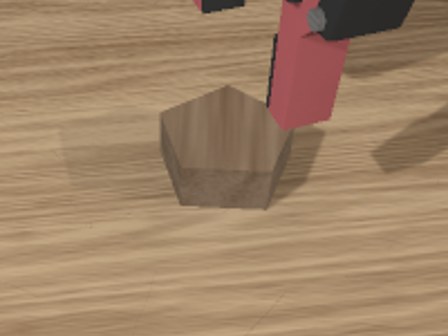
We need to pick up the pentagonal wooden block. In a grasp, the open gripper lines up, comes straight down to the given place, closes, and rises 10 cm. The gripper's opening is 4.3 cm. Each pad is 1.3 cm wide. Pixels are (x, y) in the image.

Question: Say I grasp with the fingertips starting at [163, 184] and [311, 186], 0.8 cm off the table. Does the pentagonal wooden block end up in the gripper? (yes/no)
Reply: yes
